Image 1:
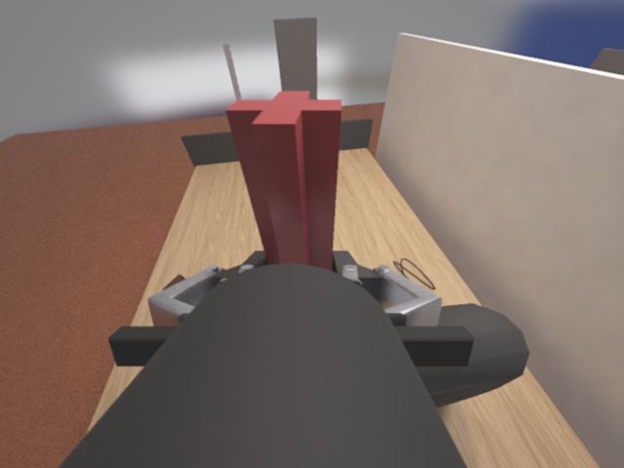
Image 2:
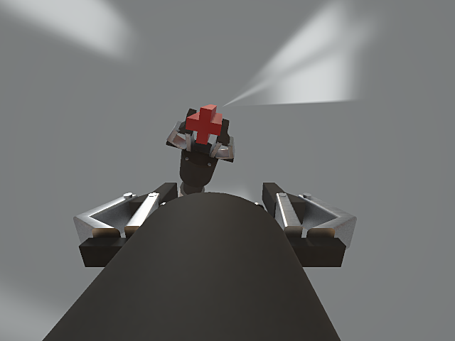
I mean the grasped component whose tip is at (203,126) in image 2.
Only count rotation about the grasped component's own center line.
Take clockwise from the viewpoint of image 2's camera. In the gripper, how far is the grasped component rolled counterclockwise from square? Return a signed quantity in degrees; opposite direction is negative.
6
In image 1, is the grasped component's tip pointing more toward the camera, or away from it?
Away
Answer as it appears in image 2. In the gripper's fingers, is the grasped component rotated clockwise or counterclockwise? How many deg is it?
Counterclockwise, 6°
